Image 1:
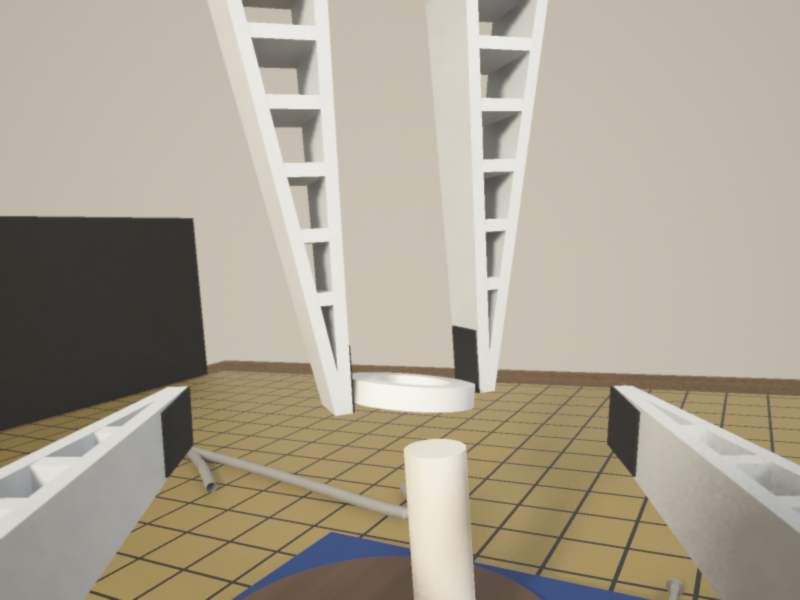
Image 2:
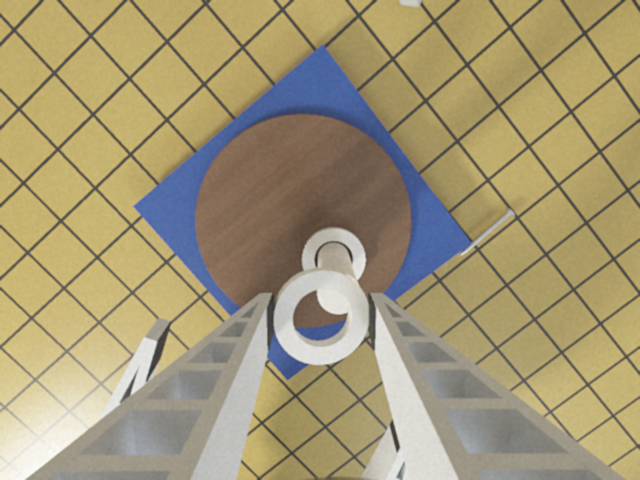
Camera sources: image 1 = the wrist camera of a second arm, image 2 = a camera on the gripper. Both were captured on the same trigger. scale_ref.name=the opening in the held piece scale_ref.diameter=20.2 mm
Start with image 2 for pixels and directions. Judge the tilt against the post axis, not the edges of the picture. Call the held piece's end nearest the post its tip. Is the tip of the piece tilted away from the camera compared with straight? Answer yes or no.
yes
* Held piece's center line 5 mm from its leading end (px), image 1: (410, 382)
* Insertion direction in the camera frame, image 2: [0.00, -0.18, 0.98]
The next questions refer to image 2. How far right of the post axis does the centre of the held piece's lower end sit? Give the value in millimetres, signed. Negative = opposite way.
-7.4
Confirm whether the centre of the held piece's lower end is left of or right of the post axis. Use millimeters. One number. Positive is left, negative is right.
+7.4
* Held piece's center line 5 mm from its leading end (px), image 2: (322, 317)
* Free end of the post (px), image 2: (338, 293)
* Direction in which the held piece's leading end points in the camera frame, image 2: [-0.17, -0.13, 0.98]
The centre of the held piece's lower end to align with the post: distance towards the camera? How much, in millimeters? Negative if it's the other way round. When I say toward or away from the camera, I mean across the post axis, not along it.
+1.9
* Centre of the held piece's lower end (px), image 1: (408, 402)
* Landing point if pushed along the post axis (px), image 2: (319, 299)
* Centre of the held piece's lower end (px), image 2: (319, 313)
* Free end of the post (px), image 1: (434, 448)
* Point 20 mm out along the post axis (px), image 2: (341, 312)
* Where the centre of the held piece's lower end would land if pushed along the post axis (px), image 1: (412, 455)
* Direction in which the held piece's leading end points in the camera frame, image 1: [-0.07, 1.00, -0.02]
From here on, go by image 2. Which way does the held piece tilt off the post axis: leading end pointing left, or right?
Left
